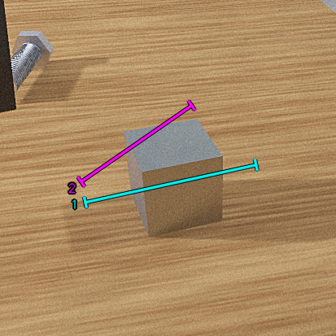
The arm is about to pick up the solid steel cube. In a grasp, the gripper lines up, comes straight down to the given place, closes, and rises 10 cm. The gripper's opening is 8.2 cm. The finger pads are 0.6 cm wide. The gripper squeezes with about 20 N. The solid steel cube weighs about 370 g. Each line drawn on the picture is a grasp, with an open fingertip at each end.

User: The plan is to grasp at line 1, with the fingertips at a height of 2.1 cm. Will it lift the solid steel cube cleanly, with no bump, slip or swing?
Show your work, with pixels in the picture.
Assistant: Open fingertips: (85, 202) and (256, 164)
Way in: clear.
The fingers overlap it by 1.6 cm from their tips.
Width at the pads: 3.6 cm
Once gripped, the pads press on it head-on.
Weight: about 370 g
Center of mass: (173, 176), 0.9 cm horizontally from the middle of where it's gripped
The pads can hold that.
Answer: Yes.
